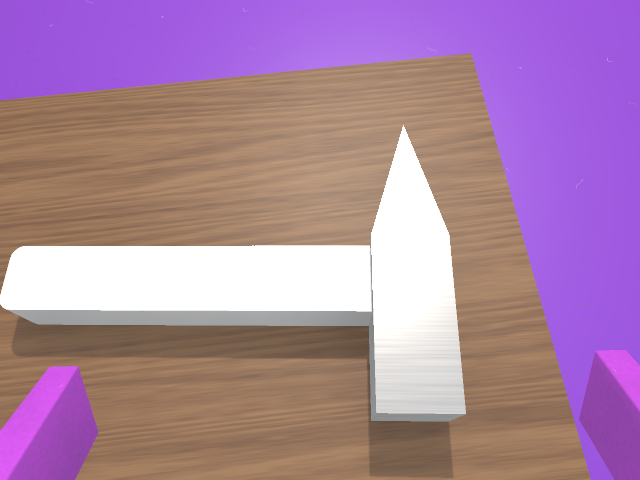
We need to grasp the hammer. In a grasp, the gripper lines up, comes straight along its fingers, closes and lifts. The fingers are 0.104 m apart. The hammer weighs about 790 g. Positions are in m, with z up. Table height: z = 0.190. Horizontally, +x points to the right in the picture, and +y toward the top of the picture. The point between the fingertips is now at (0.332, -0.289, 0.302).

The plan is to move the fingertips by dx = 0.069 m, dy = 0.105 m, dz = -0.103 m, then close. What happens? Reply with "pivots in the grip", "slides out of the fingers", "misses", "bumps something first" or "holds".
bumps something first

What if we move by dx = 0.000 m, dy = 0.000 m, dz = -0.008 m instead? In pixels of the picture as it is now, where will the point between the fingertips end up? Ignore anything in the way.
(335, 398)

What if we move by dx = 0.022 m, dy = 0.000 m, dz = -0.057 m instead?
(407, 417)

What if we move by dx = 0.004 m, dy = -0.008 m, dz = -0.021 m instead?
(353, 438)

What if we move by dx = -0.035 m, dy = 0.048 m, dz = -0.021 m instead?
(209, 227)

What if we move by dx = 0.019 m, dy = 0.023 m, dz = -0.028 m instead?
(404, 319)

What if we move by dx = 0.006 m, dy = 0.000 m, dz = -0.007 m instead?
(363, 398)

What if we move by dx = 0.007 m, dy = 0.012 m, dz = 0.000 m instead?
(368, 335)
